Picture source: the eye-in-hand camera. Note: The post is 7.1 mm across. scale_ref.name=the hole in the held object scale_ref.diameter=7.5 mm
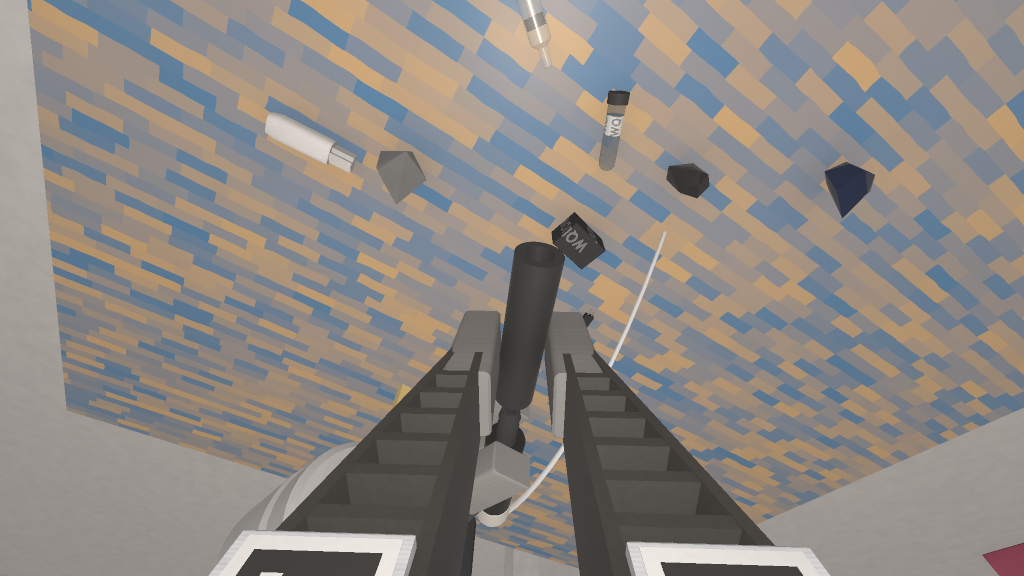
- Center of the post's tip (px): [511, 408]
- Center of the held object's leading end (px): [513, 394]
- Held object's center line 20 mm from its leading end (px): [522, 345]
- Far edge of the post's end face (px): [512, 401]
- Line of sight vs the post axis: 35°
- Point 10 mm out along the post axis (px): [514, 388]
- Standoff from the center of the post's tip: 7 mm
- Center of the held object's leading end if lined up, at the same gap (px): [513, 394]
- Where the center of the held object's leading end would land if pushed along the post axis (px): [510, 409]
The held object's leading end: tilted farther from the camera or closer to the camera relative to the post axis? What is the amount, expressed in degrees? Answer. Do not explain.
3° closer
